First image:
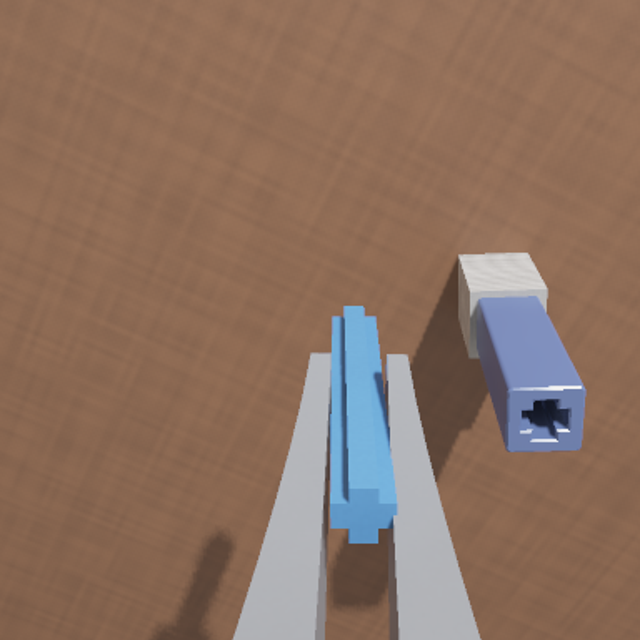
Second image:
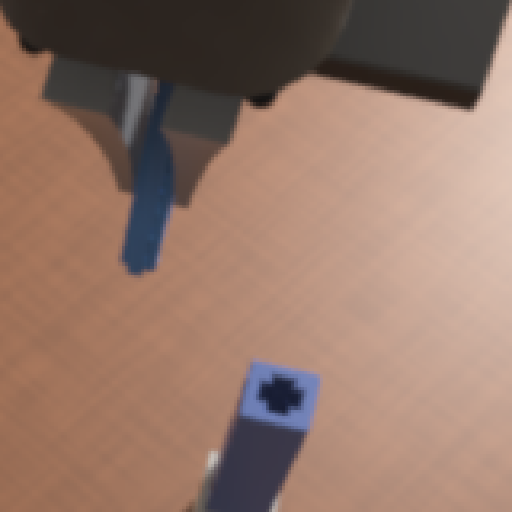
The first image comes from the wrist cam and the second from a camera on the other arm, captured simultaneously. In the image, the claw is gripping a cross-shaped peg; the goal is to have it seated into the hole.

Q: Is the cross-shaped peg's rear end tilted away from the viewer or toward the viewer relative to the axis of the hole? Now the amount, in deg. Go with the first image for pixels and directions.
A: toward, 1°
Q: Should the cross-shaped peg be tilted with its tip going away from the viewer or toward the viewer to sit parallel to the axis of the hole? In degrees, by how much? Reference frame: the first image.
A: toward, 1°
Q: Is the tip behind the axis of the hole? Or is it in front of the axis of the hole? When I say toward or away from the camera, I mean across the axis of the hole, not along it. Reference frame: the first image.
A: in front
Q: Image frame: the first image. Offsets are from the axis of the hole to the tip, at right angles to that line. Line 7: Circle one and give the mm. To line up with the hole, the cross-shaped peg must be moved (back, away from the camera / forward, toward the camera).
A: Back, away from the camera, 30.0 mm
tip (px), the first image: (353,325)
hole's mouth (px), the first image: (545,421)
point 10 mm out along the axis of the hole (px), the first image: (557,451)
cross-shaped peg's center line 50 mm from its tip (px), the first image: (362,496)
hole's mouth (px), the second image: (280,394)
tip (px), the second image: (138,261)
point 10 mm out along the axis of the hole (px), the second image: (291,367)
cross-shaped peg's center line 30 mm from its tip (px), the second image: (162,158)
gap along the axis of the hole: 2.7 mm
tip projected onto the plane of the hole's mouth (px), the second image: (137,270)
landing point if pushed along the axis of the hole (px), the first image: (353,319)
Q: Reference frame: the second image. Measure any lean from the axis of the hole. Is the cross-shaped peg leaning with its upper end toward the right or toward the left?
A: Its upper end is leaning toward the right.
